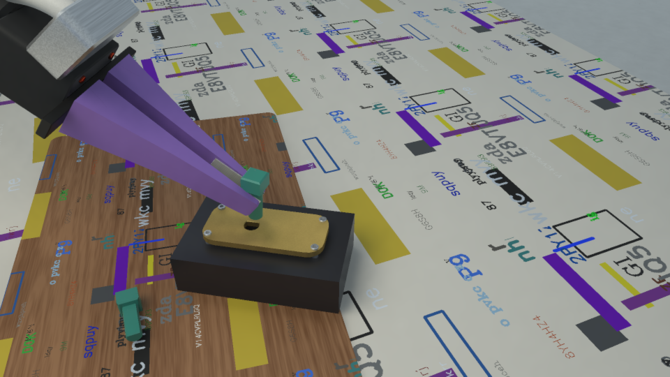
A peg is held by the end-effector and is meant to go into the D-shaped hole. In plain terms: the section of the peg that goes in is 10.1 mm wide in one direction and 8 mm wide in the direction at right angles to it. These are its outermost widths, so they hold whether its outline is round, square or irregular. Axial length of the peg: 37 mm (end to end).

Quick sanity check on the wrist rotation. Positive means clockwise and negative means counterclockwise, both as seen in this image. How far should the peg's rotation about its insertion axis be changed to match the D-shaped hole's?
-10°
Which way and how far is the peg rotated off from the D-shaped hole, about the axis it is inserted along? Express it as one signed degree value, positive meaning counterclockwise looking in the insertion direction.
-10°
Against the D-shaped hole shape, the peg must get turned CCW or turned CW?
CCW
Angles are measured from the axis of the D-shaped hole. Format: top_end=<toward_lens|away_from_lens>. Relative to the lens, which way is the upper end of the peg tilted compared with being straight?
top_end=toward_lens
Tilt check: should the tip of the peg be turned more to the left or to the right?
right
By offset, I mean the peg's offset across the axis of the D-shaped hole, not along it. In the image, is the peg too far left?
No
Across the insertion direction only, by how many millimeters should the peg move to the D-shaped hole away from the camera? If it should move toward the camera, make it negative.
-1.7 mm
